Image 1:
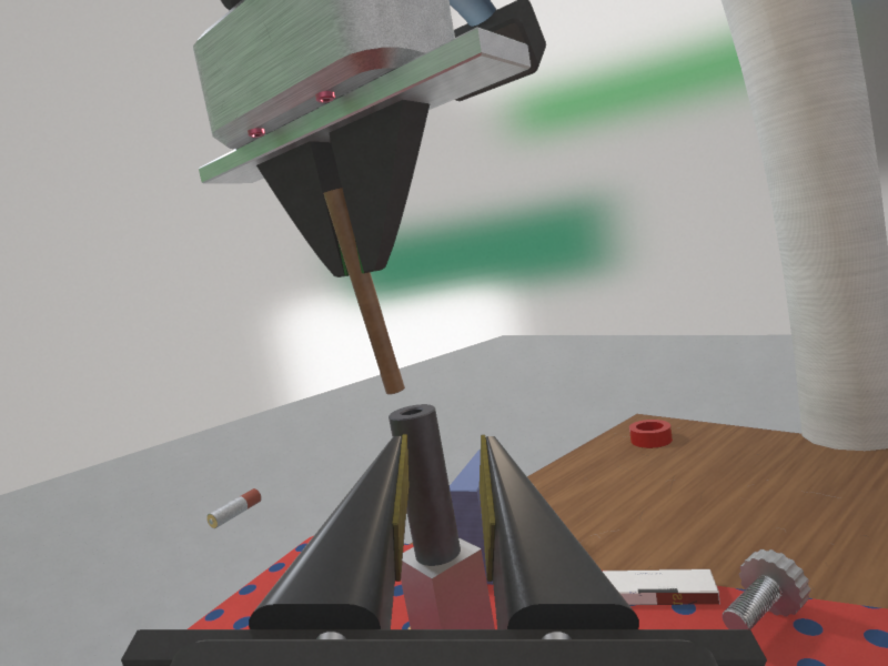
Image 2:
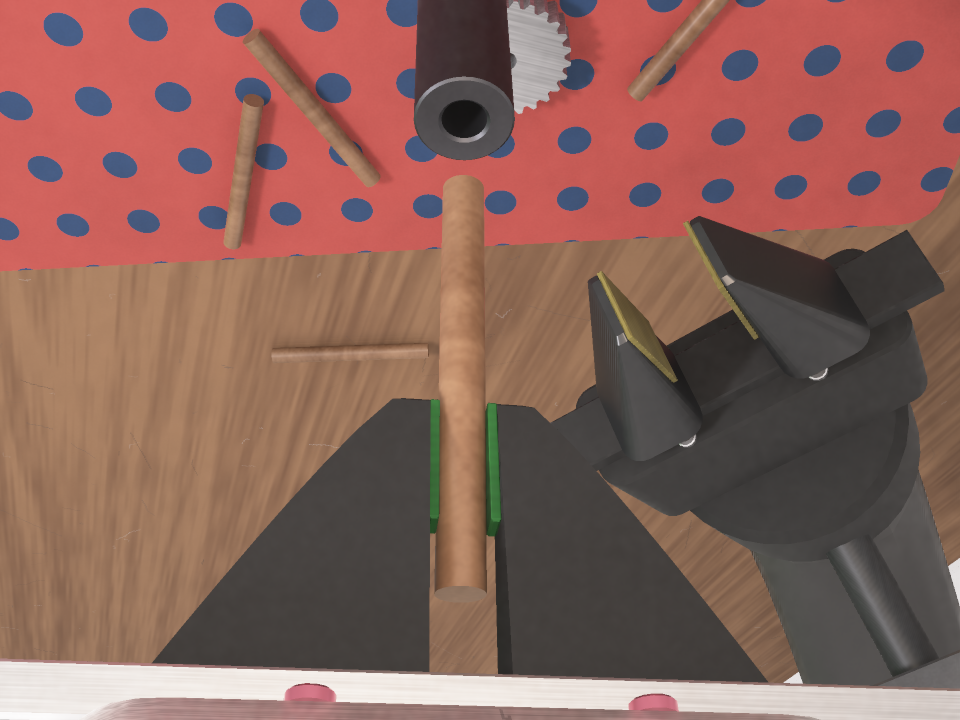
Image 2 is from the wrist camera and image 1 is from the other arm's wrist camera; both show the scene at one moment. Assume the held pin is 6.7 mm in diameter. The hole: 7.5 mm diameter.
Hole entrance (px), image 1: [411, 411]
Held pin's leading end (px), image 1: [395, 390]
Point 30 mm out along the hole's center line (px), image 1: [396, 326]
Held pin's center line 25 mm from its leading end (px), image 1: [373, 320]
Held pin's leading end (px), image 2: [463, 188]
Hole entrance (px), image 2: [464, 121]
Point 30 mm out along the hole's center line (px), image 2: [466, 249]
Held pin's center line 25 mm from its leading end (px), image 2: [462, 317]
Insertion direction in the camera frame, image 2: [-0.02, -0.77, 0.64]
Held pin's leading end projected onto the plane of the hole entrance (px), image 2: [462, 151]
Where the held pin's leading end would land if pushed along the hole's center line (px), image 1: [400, 417]
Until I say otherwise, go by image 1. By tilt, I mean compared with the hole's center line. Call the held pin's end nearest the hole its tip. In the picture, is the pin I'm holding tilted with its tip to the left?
No
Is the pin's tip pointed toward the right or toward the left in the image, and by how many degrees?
Toward the right, 6°
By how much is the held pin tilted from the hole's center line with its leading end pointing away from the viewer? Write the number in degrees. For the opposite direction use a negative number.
6
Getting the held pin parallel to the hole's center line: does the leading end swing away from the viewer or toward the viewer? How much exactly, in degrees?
Toward, 6°
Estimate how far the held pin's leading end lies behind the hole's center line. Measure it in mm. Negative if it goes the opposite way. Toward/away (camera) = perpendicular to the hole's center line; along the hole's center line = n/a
-4.6
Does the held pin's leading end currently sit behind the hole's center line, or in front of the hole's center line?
In front
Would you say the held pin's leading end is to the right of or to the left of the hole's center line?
Left
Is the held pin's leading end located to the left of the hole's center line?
Yes
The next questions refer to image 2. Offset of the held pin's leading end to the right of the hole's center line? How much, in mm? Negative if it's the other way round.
-0.3
